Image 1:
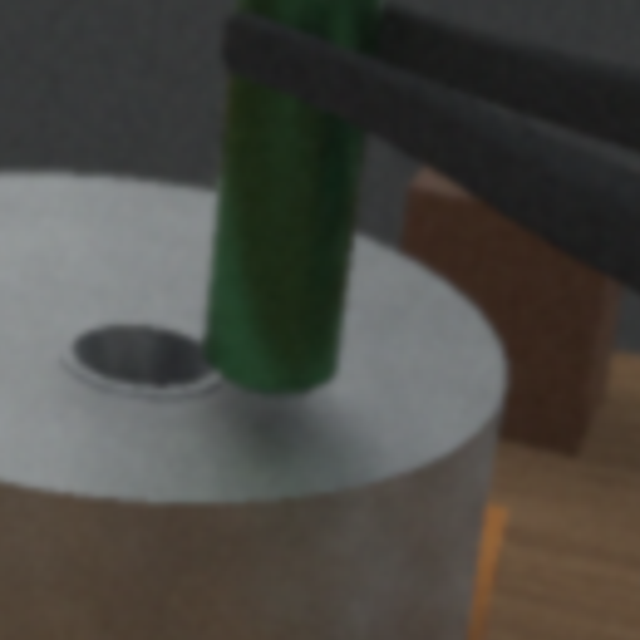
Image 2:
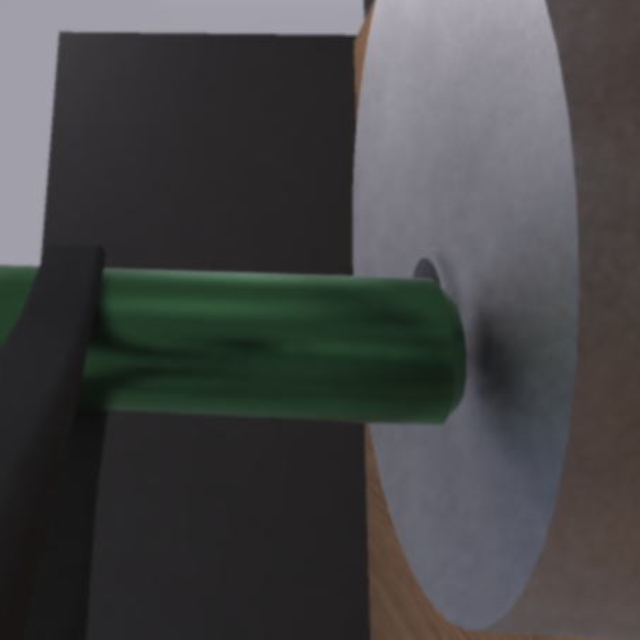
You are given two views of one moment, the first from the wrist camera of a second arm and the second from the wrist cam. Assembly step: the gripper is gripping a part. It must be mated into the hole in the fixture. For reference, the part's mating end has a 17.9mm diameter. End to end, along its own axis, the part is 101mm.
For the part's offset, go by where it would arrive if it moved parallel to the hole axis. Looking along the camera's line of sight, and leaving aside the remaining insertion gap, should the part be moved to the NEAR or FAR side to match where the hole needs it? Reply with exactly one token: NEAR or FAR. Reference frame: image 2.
FAR
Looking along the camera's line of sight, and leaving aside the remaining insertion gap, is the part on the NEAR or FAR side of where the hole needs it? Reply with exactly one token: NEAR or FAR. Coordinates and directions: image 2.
NEAR
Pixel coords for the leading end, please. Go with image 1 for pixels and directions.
(268, 373)
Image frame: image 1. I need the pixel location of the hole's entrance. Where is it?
(144, 355)
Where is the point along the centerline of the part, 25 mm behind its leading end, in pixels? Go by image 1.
(287, 198)
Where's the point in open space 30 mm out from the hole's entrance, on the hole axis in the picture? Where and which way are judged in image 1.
(162, 150)
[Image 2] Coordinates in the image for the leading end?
(448, 350)
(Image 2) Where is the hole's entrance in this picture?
(426, 324)
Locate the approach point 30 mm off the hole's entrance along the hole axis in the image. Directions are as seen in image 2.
(226, 317)
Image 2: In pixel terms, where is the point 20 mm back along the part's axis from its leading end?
(288, 344)
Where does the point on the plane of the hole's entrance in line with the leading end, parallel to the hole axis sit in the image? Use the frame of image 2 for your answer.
(465, 351)
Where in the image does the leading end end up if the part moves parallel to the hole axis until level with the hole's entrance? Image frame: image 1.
(266, 387)
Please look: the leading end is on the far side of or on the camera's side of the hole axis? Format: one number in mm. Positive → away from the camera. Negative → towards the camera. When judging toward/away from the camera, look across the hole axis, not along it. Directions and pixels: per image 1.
-5.3
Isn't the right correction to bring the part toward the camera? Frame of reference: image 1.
No
